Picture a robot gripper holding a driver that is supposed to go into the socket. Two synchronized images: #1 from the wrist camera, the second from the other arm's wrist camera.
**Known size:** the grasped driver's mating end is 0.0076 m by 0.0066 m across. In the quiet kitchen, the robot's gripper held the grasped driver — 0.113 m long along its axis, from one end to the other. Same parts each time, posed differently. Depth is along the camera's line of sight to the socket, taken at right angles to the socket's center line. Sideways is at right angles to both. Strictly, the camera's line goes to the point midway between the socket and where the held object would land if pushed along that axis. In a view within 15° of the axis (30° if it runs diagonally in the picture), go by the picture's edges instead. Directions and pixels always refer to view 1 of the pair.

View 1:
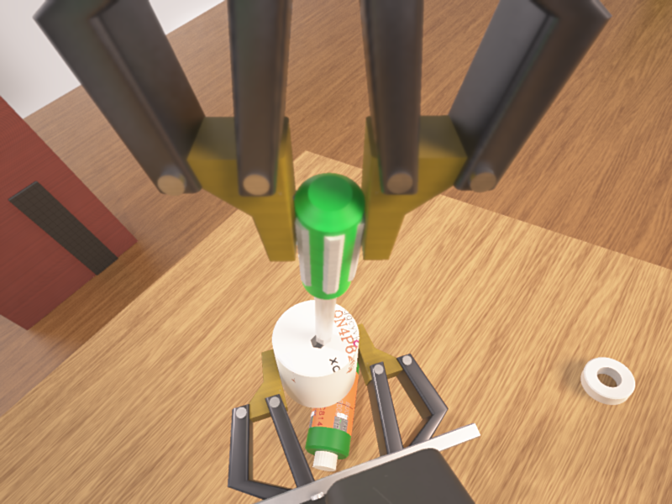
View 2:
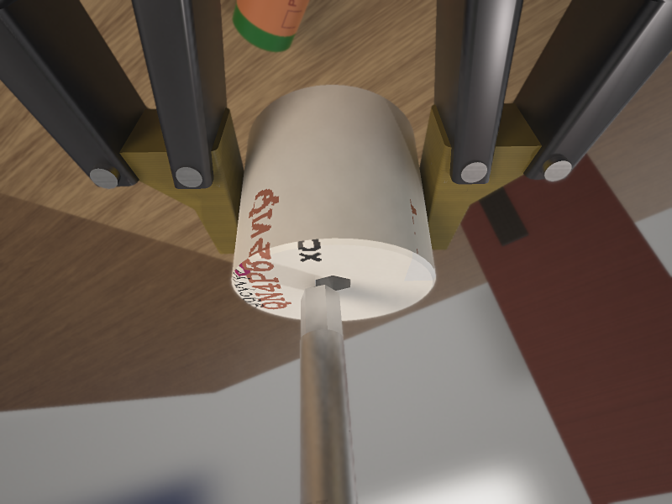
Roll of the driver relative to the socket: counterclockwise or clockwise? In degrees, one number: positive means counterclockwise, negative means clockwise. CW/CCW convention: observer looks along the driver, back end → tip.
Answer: -17
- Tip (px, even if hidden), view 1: [323, 337]

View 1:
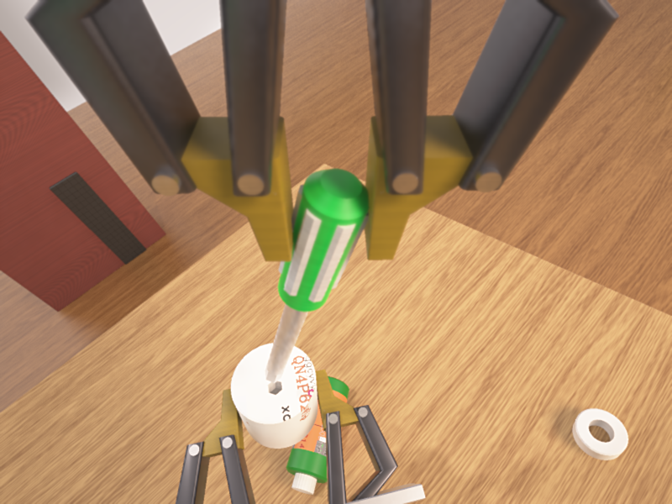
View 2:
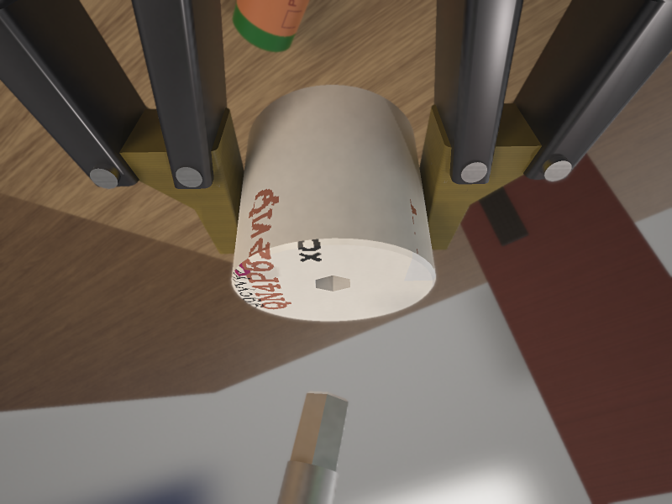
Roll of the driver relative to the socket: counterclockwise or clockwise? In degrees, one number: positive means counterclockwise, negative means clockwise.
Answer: 0
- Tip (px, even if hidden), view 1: [272, 374]

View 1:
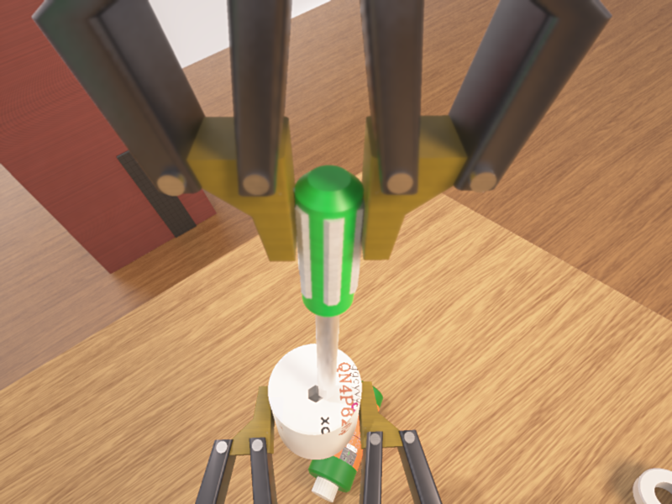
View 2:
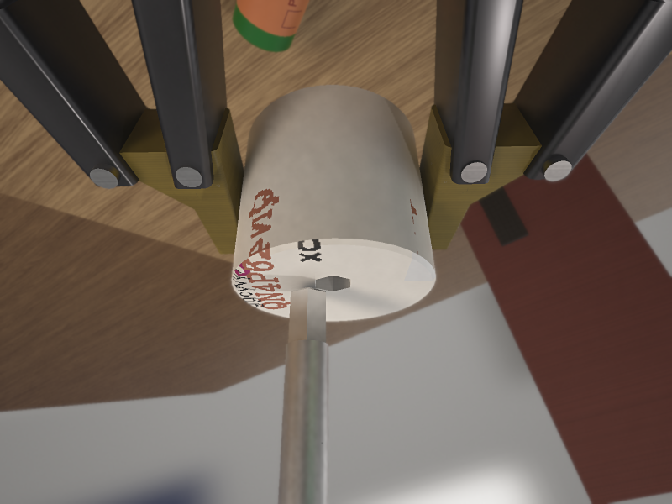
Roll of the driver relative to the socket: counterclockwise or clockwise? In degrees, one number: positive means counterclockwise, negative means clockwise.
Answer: -2
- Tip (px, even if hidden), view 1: [326, 391]

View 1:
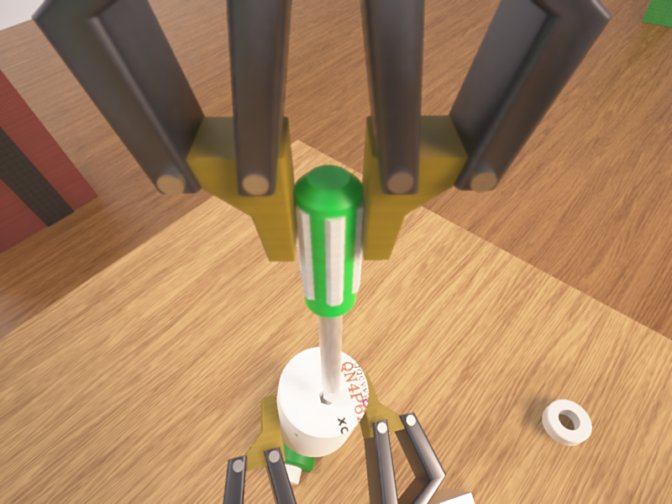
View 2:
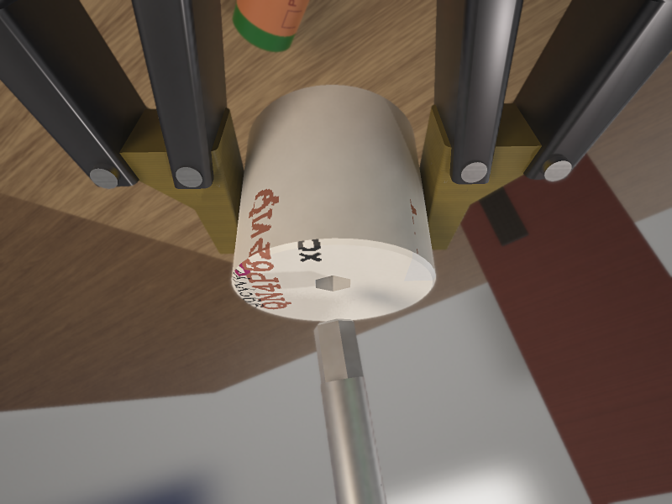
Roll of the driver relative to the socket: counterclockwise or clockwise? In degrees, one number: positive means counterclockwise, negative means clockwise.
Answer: -12
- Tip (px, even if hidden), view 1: [331, 394]
